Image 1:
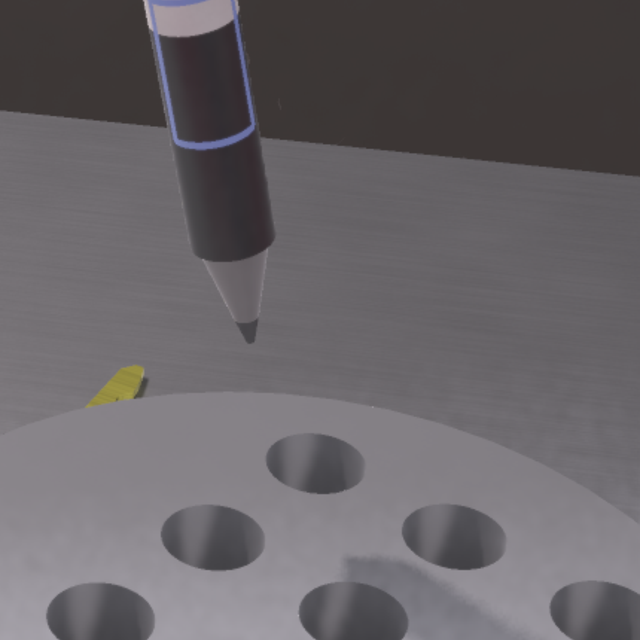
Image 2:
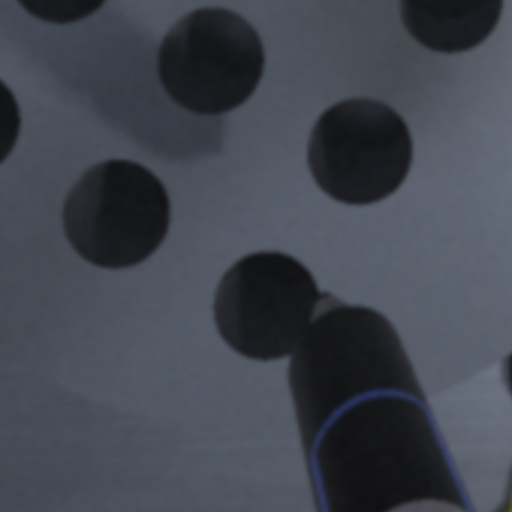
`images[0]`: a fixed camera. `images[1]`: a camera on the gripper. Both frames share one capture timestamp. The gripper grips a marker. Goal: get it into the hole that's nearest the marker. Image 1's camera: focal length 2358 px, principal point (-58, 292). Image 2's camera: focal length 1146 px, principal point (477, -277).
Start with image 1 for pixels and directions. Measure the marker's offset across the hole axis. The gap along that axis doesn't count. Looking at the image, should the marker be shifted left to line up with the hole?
Yes
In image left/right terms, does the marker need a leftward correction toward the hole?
Yes
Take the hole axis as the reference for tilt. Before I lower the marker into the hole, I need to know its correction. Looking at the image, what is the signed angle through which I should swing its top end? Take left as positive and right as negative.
-13°
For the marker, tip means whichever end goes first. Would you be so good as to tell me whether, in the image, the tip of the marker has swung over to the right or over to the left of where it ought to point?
It has swung 13° over to the right.
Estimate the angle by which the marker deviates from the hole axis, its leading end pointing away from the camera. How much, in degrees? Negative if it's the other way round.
0
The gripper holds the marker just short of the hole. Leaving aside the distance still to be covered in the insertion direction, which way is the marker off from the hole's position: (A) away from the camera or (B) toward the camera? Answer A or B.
A
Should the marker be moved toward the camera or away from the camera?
toward the camera
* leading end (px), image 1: (250, 341)
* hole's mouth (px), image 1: (213, 537)
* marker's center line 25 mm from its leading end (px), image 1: (228, 216)
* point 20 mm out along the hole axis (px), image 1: (221, 446)
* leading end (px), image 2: (324, 296)
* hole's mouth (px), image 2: (359, 151)
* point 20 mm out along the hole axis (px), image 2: (351, 191)
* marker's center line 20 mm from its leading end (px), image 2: (345, 362)
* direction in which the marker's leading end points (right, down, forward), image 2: [-0.26, 0.06, 0.96]
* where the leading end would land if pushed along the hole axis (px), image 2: (343, 203)
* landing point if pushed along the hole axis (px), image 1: (234, 508)
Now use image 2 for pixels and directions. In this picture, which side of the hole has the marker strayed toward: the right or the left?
It has strayed toward the left.
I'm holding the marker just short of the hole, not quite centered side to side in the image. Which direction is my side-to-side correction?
Rightward.
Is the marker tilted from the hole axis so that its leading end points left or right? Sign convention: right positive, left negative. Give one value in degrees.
-13
